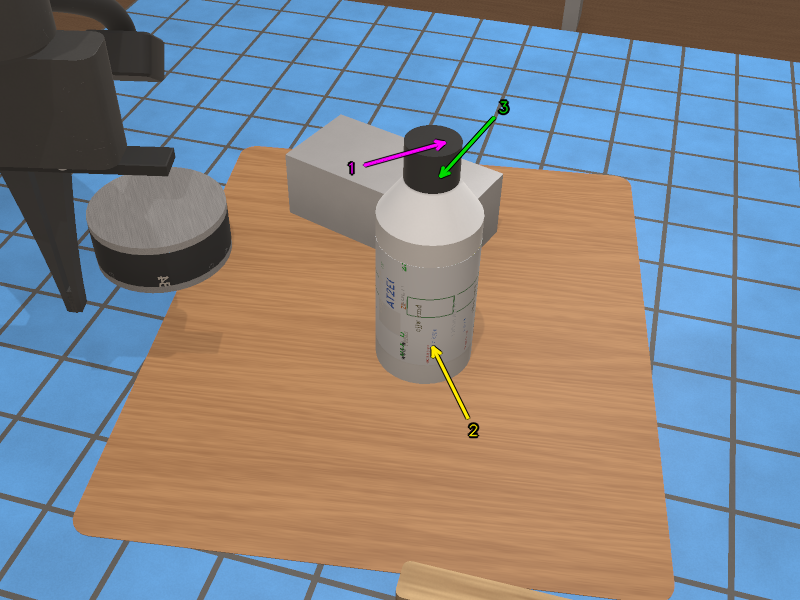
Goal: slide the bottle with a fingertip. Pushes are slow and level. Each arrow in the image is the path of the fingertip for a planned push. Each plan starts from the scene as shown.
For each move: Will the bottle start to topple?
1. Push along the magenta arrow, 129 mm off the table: Yes.
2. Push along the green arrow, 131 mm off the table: Yes.
